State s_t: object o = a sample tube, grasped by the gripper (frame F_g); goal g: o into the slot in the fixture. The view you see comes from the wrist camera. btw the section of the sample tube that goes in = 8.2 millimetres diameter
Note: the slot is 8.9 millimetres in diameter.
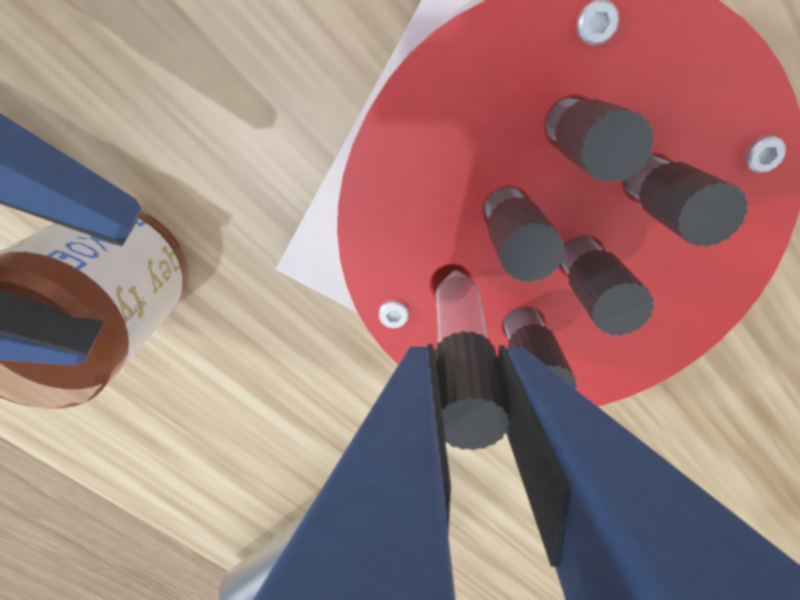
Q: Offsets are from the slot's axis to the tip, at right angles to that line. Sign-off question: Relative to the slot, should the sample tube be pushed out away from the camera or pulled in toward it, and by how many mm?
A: Out away from the camera, 3.7 mm
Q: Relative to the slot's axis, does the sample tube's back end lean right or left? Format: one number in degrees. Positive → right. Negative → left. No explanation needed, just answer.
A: -3
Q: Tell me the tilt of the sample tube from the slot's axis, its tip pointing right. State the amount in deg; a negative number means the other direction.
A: 3
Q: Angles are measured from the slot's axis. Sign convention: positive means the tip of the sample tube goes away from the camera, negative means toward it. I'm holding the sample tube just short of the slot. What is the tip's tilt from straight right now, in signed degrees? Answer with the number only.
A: -5
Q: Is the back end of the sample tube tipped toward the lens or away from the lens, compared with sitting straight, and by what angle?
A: Away from the lens, 5°
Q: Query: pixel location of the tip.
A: (455, 275)
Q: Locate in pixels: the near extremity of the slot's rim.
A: (448, 265)
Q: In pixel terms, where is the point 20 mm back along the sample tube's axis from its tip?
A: (462, 334)
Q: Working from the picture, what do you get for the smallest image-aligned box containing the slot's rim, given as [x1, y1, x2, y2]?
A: [431, 265, 472, 302]
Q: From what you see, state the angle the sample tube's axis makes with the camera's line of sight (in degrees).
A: 31
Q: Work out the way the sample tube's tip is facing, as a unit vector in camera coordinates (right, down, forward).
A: [0.04, -0.55, 0.84]
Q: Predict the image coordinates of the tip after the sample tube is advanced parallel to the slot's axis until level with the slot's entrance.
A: (454, 267)
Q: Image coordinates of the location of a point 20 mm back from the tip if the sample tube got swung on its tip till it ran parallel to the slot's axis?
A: (465, 324)
